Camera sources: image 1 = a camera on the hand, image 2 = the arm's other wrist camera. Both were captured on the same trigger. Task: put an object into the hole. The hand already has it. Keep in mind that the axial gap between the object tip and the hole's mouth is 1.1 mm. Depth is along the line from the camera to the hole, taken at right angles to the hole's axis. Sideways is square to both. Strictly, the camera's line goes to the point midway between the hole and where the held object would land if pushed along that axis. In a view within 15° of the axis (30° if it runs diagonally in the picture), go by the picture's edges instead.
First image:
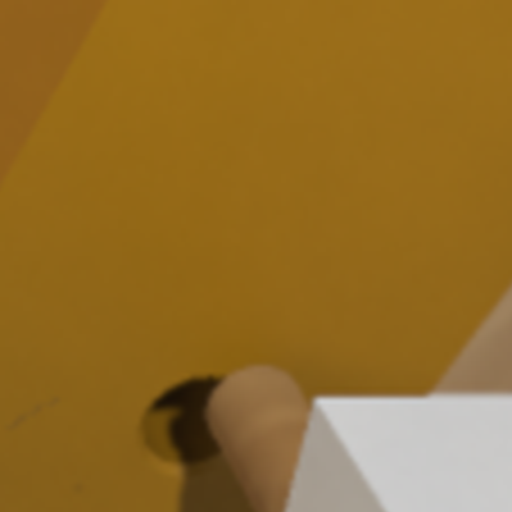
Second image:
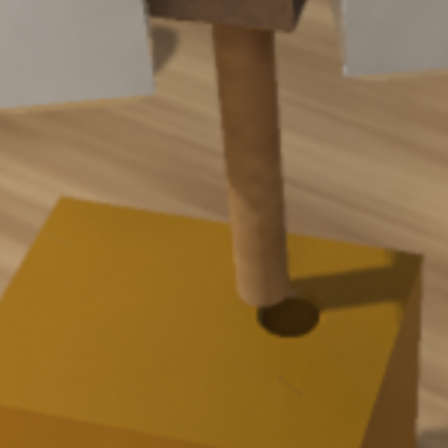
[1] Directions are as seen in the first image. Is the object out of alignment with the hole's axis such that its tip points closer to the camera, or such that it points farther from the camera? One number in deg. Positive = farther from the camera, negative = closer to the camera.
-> 0.0

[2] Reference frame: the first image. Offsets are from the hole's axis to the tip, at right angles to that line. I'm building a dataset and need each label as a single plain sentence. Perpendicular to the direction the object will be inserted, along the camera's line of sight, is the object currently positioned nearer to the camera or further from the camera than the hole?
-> It is positioned nearer to the camera.

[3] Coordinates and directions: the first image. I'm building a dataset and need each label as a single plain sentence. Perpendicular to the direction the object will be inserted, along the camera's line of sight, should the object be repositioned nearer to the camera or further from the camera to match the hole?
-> It should be repositioned further from the camera.
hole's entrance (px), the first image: (196, 427)
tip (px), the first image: (250, 401)
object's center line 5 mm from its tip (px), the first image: (282, 457)
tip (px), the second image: (264, 291)
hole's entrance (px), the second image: (290, 313)
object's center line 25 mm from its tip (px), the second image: (243, 41)
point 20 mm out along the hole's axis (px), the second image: (279, 123)
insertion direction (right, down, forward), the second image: [0.02, 0.63, 0.78]
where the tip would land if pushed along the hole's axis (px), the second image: (264, 300)
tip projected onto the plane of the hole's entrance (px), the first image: (243, 390)

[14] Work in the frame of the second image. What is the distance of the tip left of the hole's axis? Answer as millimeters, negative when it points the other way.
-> +2.2

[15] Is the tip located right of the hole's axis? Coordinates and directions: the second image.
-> no
